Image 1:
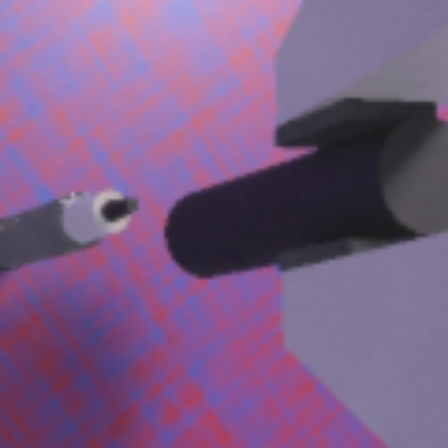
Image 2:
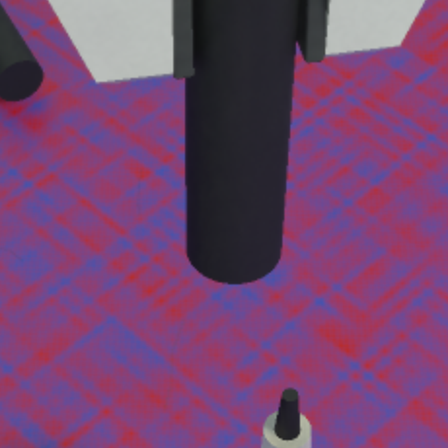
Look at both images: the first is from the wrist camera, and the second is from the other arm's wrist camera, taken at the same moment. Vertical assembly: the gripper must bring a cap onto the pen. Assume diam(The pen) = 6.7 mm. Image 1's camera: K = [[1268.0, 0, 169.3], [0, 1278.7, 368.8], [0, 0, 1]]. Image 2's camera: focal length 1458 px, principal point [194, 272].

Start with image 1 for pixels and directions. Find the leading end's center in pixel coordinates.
[202, 235]
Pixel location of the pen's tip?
[132, 204]
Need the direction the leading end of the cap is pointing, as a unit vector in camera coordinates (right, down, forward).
[-0.41, 0.02, 0.91]
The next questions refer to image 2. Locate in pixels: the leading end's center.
[233, 249]
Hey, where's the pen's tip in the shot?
[290, 394]
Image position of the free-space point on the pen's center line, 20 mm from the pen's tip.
[298, 292]
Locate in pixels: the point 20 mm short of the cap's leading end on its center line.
[238, 114]
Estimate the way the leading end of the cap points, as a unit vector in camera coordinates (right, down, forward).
[0.00, 0.66, 0.76]
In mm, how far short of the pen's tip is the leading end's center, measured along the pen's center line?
26.0 mm
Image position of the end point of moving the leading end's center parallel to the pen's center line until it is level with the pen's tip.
[229, 387]
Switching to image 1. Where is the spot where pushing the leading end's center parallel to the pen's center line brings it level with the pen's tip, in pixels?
[118, 254]
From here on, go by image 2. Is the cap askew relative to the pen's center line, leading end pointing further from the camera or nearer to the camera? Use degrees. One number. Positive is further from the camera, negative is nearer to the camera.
-1
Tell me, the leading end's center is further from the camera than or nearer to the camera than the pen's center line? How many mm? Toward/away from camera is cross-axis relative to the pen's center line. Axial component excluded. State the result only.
Further, 0.6 mm
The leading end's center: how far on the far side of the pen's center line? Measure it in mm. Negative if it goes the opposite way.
0.6
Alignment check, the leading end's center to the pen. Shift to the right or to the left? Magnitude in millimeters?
Right, 7.4 mm
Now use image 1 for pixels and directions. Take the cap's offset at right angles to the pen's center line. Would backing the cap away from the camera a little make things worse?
No
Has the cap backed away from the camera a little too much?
No
